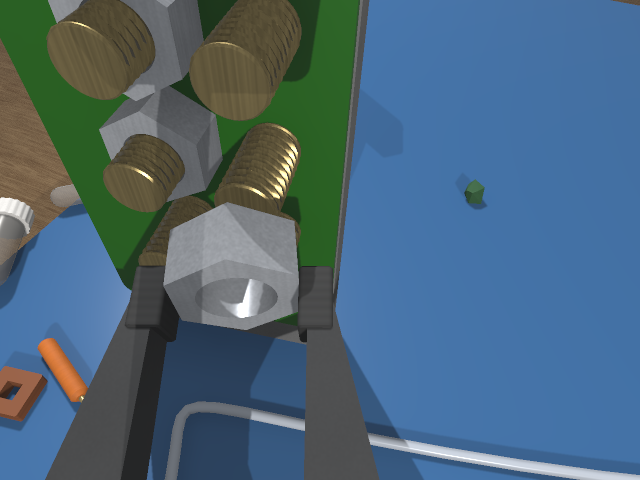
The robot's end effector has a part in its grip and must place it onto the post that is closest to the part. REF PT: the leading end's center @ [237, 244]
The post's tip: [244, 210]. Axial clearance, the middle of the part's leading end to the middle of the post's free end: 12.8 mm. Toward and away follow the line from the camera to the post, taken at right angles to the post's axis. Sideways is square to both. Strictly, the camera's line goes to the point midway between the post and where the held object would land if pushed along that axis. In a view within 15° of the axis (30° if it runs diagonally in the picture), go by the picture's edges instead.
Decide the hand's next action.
Swing the part's rear end 18° left, pivoting on its leading end. Shift the part 2.1 mm left. Then slide it straight on.

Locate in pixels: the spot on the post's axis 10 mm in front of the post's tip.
[233, 235]

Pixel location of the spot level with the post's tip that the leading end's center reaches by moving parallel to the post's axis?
[251, 212]

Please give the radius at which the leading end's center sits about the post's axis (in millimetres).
2.1 mm
